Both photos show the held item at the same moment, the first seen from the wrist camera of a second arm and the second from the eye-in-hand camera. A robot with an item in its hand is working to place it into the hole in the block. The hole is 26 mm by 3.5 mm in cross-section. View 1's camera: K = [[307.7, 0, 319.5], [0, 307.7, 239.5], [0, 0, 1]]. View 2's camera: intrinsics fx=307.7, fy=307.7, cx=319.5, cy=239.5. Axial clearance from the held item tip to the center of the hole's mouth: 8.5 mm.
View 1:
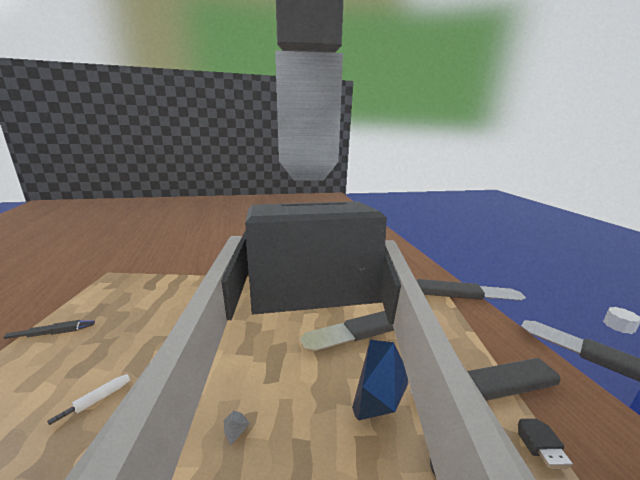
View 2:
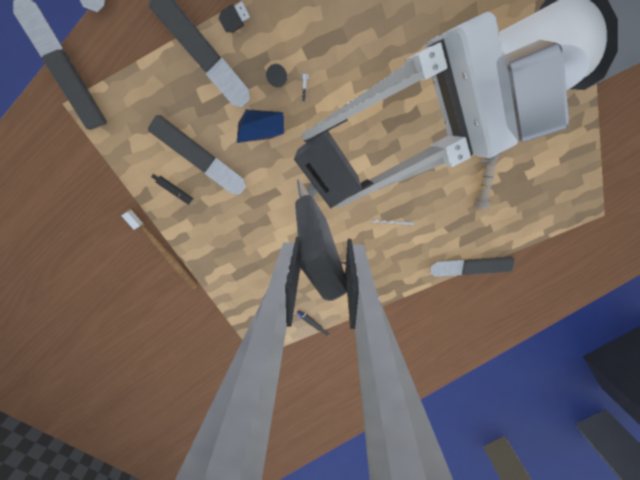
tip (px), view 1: (308, 180)
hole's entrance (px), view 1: (315, 204)
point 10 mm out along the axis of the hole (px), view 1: (314, 178)
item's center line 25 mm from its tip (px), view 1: (309, 116)
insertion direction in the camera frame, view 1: [0.00, 0.96, 0.26]
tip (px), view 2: (306, 191)
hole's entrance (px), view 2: (317, 178)
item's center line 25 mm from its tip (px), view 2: (308, 201)
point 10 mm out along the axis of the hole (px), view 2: (317, 183)
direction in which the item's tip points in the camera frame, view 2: [-0.10, -0.41, 0.91]
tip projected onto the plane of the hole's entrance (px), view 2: (307, 187)
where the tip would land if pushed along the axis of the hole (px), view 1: (309, 200)

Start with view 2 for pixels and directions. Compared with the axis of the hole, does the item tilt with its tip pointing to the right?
no

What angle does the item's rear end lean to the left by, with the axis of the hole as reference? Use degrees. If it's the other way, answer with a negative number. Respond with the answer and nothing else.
-6

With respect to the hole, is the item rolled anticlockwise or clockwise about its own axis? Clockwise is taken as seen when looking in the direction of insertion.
clockwise

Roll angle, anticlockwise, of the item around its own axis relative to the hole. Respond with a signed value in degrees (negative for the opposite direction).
-5

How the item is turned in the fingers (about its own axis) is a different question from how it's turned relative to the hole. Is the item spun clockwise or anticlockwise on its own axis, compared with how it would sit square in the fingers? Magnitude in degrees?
32° anticlockwise

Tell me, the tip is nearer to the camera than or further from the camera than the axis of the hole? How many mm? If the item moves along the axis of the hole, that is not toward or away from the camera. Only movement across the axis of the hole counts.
8 mm further

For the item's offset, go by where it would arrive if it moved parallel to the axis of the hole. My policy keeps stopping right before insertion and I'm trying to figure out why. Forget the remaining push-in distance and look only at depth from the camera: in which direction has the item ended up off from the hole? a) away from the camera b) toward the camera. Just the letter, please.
a

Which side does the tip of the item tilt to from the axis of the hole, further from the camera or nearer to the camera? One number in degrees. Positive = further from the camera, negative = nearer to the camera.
6

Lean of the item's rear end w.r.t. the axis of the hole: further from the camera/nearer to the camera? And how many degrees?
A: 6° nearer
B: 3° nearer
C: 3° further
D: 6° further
A

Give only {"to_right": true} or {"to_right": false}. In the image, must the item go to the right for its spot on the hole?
{"to_right": true}

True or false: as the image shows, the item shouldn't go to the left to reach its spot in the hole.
True

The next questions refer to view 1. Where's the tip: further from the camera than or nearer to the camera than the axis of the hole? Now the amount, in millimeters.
10 mm further

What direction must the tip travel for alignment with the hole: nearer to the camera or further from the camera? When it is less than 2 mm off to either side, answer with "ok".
nearer
